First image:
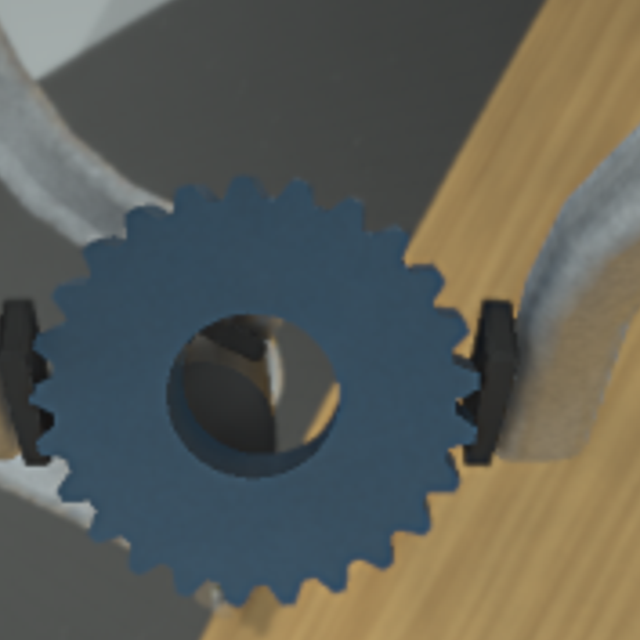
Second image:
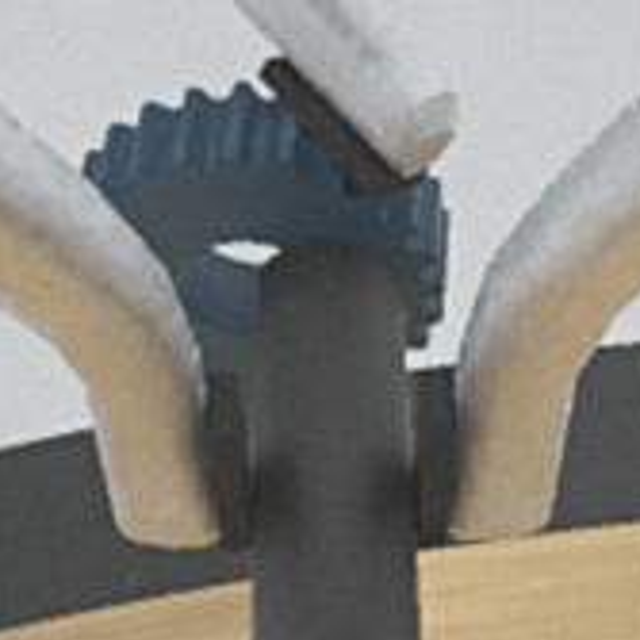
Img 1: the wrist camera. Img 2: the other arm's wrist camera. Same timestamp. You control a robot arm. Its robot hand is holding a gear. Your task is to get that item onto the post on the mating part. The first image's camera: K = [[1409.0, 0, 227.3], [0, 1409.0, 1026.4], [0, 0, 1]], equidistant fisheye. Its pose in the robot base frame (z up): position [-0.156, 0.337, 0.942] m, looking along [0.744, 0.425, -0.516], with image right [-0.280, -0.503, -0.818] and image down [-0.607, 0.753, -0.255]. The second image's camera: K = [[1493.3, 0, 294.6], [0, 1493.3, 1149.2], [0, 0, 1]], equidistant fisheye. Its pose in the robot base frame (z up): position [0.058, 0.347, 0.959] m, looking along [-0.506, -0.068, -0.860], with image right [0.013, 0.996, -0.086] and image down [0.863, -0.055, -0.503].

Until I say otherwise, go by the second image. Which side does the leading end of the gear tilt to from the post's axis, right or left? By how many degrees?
5 deg left
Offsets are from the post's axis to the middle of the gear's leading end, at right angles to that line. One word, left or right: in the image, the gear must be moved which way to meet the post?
right
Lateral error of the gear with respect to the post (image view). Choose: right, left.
Left
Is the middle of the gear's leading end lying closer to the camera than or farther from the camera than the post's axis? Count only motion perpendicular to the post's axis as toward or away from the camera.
farther
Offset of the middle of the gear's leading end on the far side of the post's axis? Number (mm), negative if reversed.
2.1
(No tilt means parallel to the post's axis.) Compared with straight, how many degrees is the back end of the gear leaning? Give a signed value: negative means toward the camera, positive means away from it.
-2°
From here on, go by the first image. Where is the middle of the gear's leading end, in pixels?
(261, 379)
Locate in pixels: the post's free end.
(201, 435)
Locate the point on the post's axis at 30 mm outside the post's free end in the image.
(180, 497)
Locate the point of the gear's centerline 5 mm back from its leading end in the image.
(256, 388)
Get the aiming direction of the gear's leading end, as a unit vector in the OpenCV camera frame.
[0.09, -0.56, 0.82]
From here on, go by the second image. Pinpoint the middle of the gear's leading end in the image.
(249, 292)
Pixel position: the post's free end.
(327, 288)
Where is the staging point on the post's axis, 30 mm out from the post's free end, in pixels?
(321, 67)
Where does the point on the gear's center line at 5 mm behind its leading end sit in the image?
(255, 249)
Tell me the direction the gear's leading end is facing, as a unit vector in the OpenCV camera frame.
[-0.08, 0.98, -0.15]
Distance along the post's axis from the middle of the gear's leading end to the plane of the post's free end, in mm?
1.6 mm
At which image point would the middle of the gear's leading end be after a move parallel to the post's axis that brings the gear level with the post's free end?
(249, 306)
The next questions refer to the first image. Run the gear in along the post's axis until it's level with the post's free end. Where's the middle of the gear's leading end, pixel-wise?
(261, 377)
